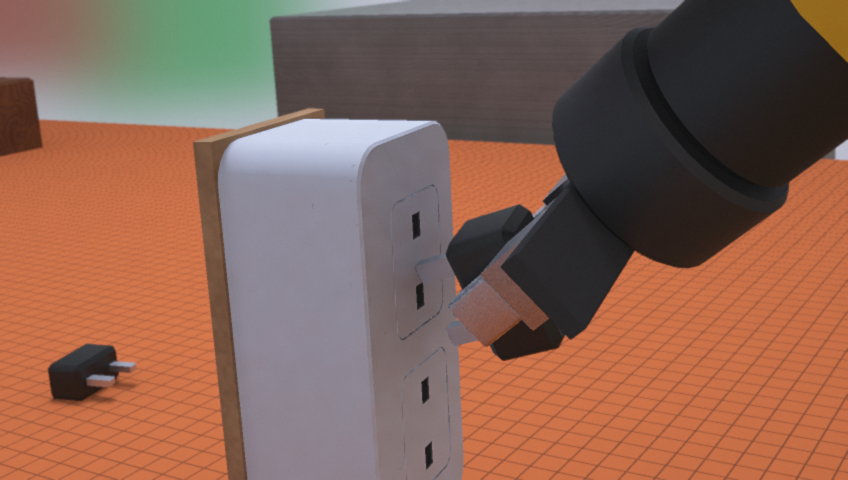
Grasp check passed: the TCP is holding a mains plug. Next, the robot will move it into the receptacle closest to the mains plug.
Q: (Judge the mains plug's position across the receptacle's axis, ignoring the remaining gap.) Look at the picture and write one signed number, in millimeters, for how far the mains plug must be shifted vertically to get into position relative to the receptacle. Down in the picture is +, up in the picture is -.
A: -12.5 mm
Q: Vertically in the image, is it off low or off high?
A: Low
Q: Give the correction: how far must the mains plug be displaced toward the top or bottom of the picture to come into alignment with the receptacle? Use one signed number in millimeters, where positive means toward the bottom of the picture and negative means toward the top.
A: -12.5 mm
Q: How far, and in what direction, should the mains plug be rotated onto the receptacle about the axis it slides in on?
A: 12 degrees clockwise
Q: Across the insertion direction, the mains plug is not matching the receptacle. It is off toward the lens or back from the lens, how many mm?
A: Back from the lens, 5.0 mm.
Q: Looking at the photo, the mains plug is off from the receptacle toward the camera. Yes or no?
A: No
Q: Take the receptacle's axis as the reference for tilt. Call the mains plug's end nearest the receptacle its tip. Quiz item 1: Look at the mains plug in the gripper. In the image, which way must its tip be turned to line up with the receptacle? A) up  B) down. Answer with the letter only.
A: A
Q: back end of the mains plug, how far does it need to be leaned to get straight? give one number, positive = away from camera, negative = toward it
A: +7°
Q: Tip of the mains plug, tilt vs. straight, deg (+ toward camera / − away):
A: -7°
